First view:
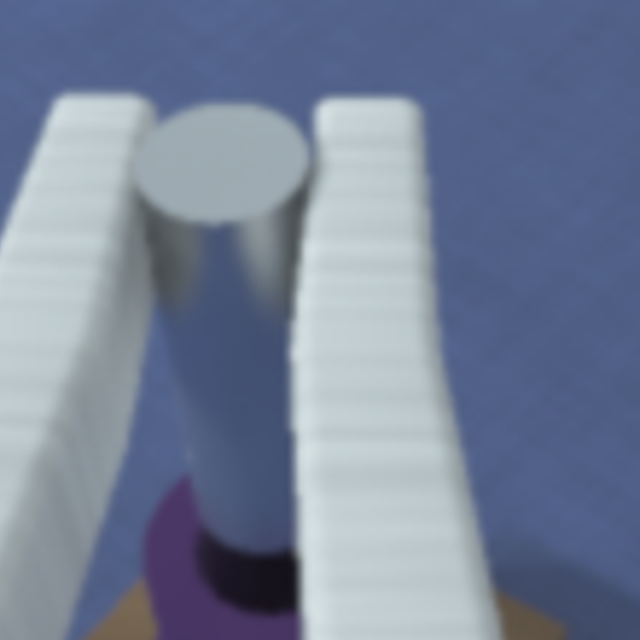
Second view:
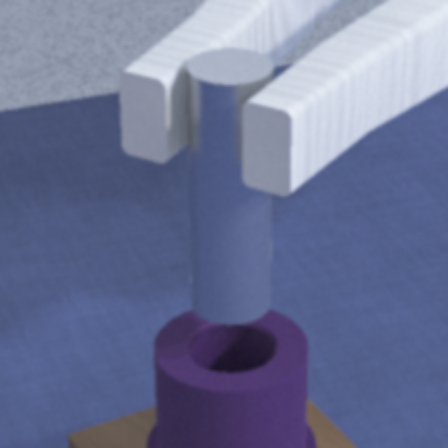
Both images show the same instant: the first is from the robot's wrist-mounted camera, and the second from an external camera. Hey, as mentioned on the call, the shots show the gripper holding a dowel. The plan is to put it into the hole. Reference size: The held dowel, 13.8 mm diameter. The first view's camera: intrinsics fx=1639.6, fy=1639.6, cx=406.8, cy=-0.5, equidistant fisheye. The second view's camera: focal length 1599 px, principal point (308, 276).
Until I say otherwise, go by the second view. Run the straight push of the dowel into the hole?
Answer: Yes. It's lined up and straight, so slide it straight in.
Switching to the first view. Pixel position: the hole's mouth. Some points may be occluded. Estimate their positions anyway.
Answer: (274, 548)
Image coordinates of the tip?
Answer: (266, 494)
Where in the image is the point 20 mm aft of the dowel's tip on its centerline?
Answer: (248, 364)
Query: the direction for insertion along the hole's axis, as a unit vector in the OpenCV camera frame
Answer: [0.02, 0.80, 0.60]
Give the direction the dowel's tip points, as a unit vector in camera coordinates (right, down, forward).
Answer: [0.02, 0.80, 0.61]
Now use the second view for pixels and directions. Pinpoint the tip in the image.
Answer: (230, 302)
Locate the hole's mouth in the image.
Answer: (231, 345)
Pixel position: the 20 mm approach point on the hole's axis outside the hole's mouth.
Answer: (230, 249)
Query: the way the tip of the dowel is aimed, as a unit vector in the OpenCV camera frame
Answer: [-0.02, 0.85, 0.53]
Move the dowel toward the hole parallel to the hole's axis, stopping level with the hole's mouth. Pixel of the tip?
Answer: (230, 346)
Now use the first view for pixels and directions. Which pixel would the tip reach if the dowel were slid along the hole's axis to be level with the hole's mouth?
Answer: (273, 546)
